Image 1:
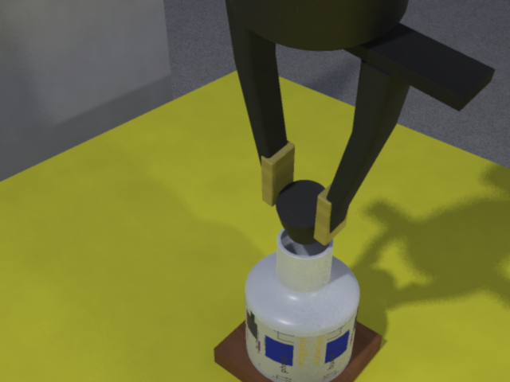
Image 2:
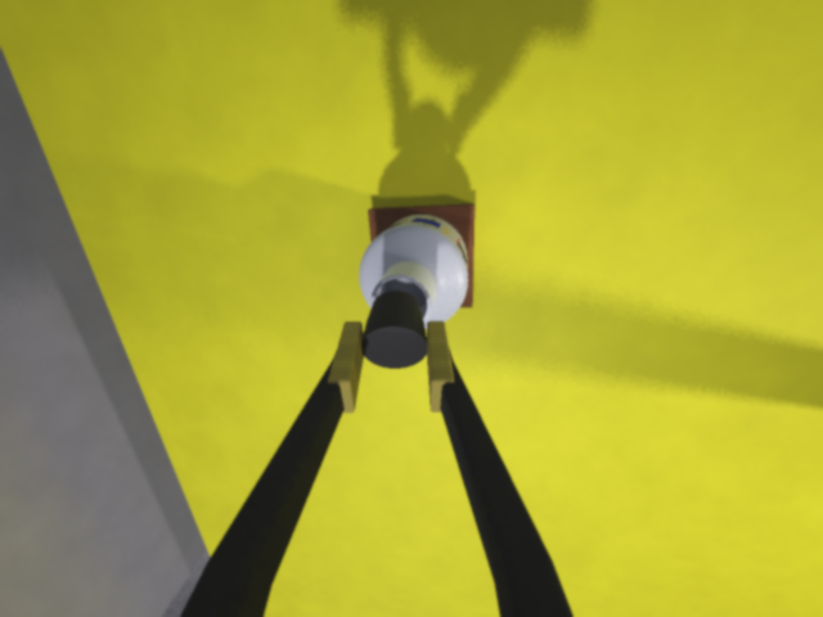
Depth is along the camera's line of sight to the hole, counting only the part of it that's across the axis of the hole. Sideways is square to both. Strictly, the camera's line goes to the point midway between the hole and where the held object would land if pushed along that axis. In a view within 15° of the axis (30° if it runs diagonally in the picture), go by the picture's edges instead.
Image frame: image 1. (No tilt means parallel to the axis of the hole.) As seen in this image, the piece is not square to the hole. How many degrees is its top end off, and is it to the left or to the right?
5 degrees, to the left
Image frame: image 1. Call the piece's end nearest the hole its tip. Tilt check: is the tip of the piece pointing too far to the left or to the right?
right
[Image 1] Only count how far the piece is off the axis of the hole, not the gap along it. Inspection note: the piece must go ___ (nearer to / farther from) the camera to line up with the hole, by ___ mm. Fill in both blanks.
Nearer to, 1 mm
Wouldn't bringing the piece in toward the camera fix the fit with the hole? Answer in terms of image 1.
Yes
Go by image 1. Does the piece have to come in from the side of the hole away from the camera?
Yes
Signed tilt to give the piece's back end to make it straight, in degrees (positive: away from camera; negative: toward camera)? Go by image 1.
+22°
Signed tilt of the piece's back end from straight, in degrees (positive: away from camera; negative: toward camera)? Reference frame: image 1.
-22°
